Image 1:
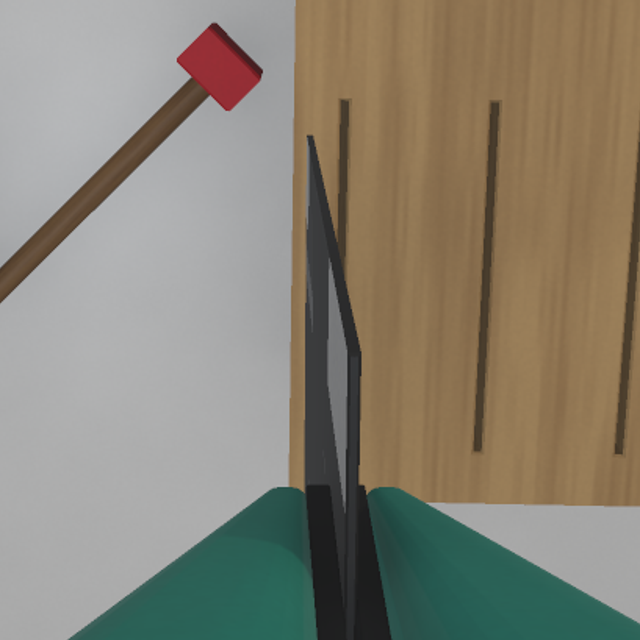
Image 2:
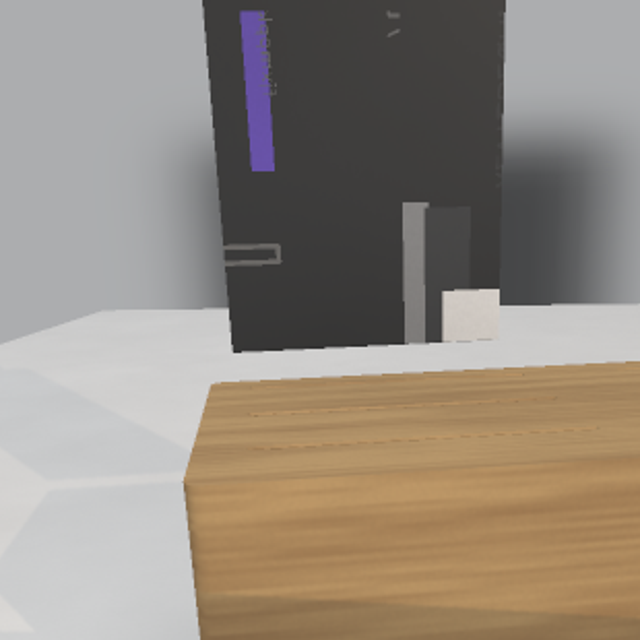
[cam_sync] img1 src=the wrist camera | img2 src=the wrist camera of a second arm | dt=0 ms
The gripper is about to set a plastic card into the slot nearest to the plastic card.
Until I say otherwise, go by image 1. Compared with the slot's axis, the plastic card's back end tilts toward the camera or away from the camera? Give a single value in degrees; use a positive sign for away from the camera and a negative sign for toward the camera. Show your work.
If it were straight, the plastic card would be seen about 19° from end-on
It's seen about 19° from end-on
Its back end leans 19 - 19 = 0°
So: 0

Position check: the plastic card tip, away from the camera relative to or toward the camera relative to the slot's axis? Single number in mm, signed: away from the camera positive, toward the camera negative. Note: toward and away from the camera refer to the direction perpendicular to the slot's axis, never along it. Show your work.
Image 1: tip at x=308, y=318, slot at x=340, y=281
Image 2: tip at x=367, y=346, slot at x=390, y=381
Let g be the gap along the axis, d the offset away from image 1's camera, and s the offset to the right in image 1
s ≈ -5.1 mm
In image 1 it looks 4.8 mm out along the axis: 0.29 g + 0.95 d + 0.05 s = 4.8
In image 2 it looks 7.1 mm out along the axis: 0.98 g - 0.05 d - 0.2 s = 7.1
Solving: g = 6.4 mm, d = 3.4 mm
So: 3.4

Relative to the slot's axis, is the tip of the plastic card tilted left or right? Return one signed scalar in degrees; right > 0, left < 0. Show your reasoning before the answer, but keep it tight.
Tip at x=308, y=318
50 mm back along its center line: x=324, y=479
If it were straight, that would be at x=313, y=479
The difference has a component of 11.1 px right
At about 9.9 px/mm, that's 11.1 / 9.9 = 1.1 mm
Its back end leans asin(1.1 / 50) = 1° that way, so its tip points left
So: -1
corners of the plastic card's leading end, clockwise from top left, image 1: x=306, y=144, x=312, y=144, x=310, y=482, x=304, y=482
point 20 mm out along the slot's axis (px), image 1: x=346, y=325
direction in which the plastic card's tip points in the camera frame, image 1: [0.00, -0.21, 0.98]
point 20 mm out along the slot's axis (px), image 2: x=387, y=278
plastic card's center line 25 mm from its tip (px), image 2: x=363, y=216
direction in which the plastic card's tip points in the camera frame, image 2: [0.02, 0.94, 0.35]
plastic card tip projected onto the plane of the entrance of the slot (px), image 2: x=368, y=377
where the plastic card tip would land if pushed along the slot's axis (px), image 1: x=308, y=305
